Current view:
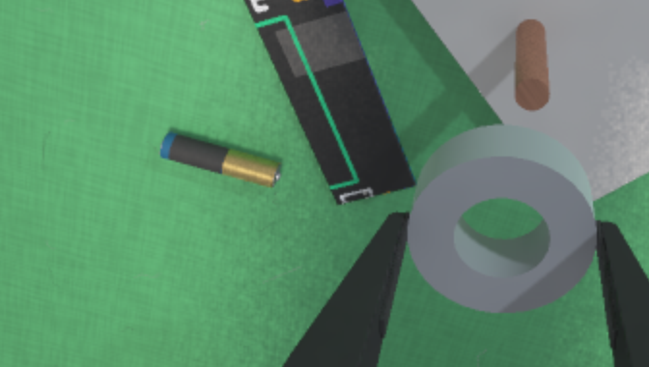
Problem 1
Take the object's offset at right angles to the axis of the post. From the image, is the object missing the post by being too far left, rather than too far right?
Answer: Yes
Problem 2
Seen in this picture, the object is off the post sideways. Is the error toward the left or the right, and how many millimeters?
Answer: Toward the left, 7 mm
